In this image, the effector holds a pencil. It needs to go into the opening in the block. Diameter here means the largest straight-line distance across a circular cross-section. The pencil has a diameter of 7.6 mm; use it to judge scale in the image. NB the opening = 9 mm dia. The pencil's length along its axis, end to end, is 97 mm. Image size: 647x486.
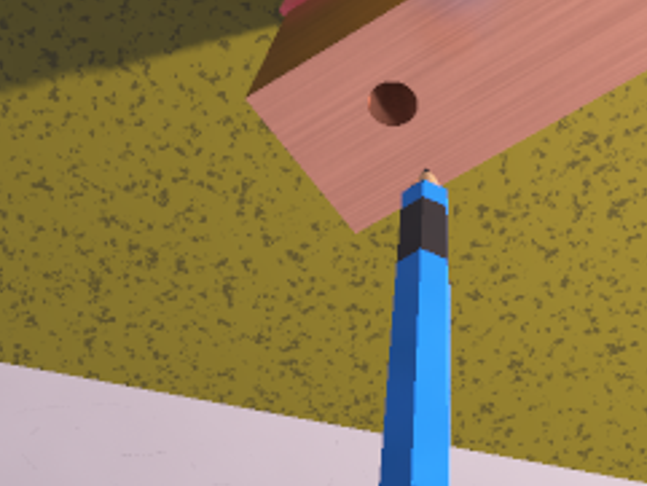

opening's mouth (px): (392, 104)
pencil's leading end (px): (426, 170)
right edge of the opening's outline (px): (417, 107)
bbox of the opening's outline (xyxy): [367, 81, 417, 126]
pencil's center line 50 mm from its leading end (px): (418, 391)
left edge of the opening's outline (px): (367, 100)
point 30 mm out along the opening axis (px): (373, 199)
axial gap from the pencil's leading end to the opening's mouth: 22.9 mm
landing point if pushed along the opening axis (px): (434, 101)
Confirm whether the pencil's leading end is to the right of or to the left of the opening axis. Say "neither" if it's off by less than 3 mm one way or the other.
right
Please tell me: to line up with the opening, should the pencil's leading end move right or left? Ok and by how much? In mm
left, 7.3 mm
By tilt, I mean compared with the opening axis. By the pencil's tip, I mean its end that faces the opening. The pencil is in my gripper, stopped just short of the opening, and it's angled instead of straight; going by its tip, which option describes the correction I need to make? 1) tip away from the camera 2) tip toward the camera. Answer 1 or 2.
2
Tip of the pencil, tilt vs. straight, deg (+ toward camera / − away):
-4°
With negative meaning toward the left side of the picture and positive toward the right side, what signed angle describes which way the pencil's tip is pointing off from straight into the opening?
-2°
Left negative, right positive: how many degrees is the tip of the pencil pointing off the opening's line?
-2°
